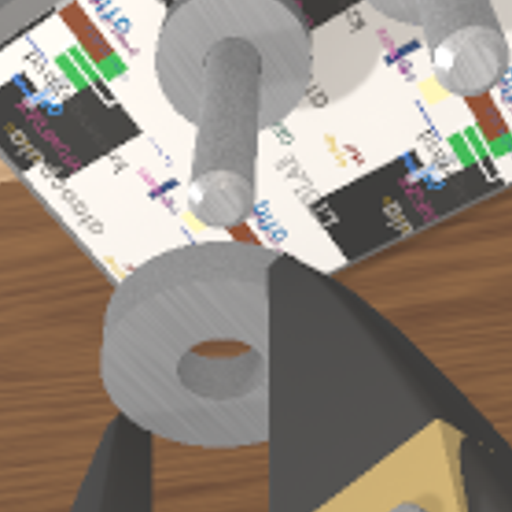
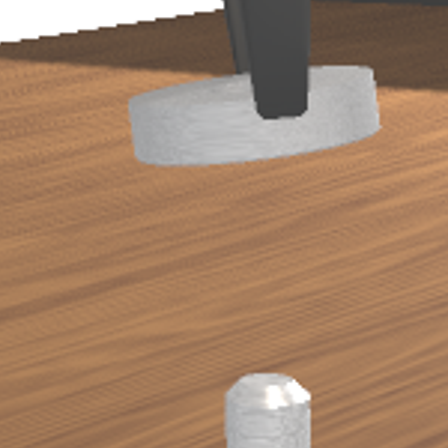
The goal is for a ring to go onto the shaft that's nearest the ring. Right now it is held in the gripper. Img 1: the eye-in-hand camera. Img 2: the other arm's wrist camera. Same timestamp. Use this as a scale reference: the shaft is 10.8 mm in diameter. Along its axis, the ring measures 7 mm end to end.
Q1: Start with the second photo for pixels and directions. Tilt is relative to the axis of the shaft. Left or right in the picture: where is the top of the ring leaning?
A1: Left
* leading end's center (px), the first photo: (220,329)
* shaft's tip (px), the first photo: (220,207)
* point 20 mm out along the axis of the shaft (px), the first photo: (214,283)
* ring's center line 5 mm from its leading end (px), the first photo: (221,356)
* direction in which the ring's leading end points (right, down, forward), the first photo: [-0.01, -0.69, 0.72]
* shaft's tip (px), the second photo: (266,380)
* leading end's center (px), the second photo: (257,143)
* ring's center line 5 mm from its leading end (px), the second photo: (251,104)
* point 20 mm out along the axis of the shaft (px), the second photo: (263,227)
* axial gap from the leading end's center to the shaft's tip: 31 mm
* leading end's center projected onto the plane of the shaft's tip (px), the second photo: (262,383)
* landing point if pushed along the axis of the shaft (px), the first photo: (230,202)
